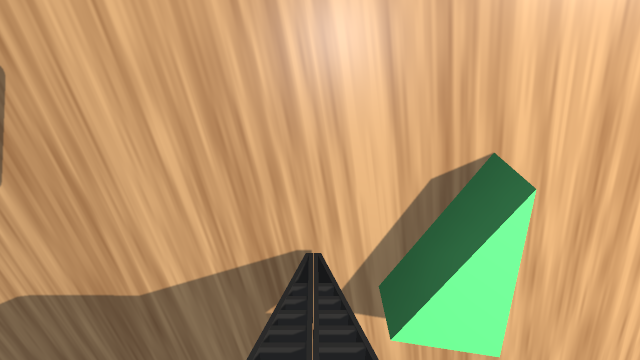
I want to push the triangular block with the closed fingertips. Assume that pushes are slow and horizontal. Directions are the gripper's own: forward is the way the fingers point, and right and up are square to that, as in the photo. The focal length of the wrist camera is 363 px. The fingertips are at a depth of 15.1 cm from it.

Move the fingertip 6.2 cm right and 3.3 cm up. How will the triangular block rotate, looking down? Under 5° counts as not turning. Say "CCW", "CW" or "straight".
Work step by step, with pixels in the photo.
The push goes from (313, 268) to (477, 200).
In the photo, it goes mostly right.
The center of mass is at (457, 276). Projected to the push's height, it's at (448, 260).
The push's line passes above the center of mass.
Pushing right, above the center of mass, turns it clockwise.
Answer: CW
